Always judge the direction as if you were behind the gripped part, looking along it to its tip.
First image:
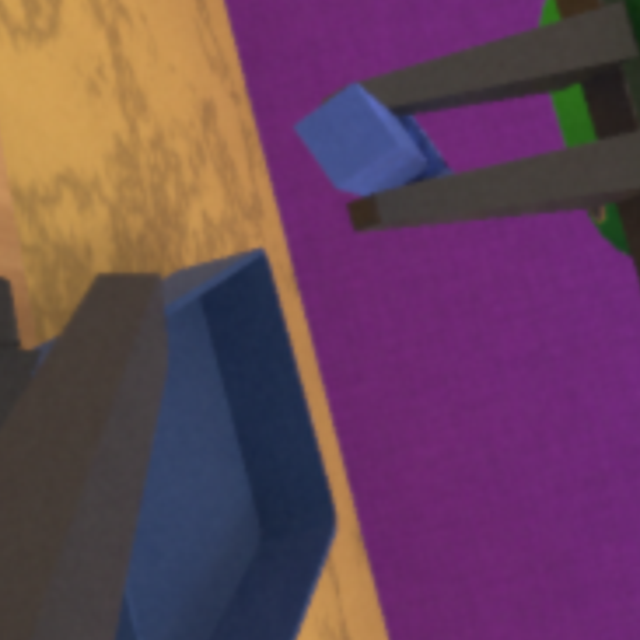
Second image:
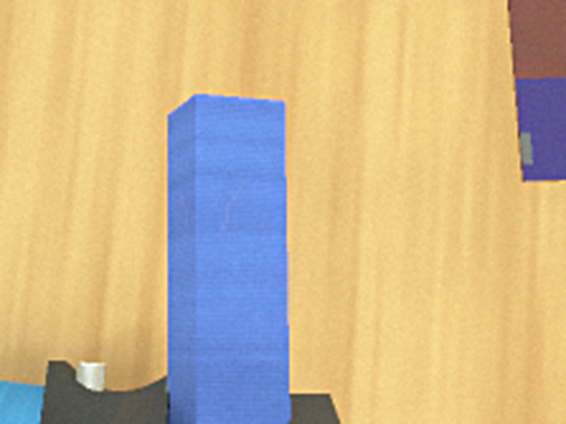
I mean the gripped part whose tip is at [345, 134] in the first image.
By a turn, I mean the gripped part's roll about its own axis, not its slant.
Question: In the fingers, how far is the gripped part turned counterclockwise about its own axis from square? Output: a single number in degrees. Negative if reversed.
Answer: -20.4
